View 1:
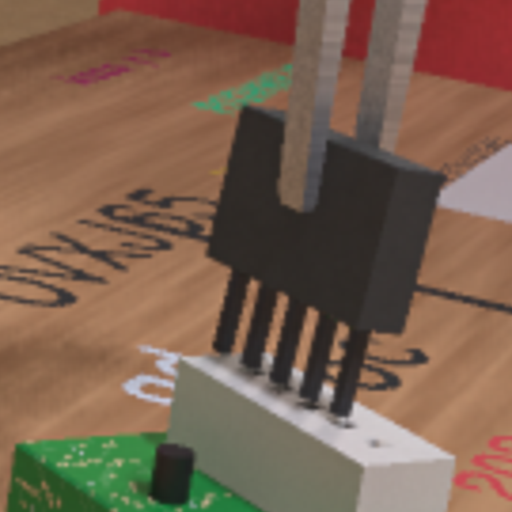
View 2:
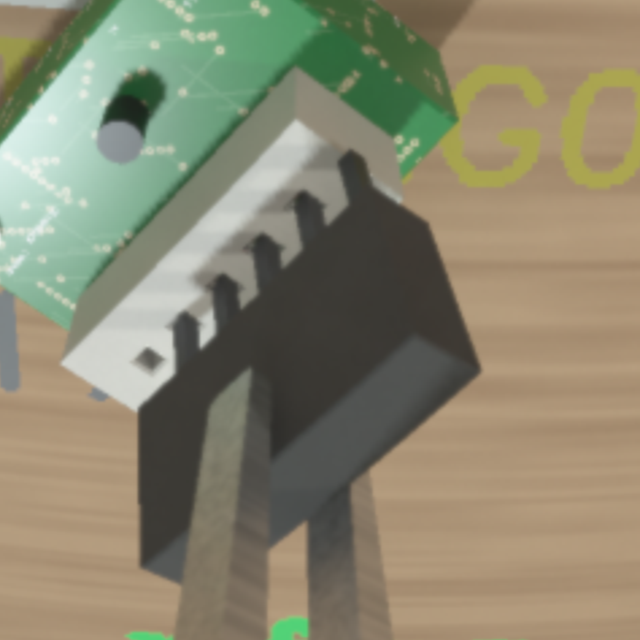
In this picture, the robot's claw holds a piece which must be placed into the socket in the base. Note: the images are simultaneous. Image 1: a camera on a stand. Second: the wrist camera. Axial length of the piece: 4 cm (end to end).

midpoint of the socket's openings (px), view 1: (312, 405)
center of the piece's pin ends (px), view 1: (278, 382)
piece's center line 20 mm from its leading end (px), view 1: (309, 259)
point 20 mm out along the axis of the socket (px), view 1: (333, 281)
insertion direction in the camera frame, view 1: [-0.14, 0.95, 0.27]
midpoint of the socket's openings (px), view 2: (223, 288)
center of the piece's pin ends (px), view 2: (265, 246)
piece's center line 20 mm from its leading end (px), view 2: (281, 353)
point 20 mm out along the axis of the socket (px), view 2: (215, 388)
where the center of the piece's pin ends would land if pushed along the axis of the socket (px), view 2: (265, 243)
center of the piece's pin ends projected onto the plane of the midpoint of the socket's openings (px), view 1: (277, 387)

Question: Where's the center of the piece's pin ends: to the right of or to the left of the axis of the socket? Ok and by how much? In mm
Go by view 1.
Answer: 5.8 mm left

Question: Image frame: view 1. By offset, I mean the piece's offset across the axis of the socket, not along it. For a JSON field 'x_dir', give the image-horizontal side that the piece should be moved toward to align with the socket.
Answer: right

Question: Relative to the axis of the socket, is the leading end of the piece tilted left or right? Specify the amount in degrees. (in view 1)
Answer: 5° left

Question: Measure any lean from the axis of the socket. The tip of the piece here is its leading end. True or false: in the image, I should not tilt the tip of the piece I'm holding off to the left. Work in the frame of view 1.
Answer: True

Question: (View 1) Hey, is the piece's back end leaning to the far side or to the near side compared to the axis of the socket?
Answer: far side

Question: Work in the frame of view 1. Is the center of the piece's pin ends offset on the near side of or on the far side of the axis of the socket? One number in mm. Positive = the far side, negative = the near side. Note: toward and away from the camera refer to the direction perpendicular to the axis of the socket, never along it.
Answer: 6.6

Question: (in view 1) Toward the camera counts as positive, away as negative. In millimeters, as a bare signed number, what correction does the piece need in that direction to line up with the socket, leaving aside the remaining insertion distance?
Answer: 6.6
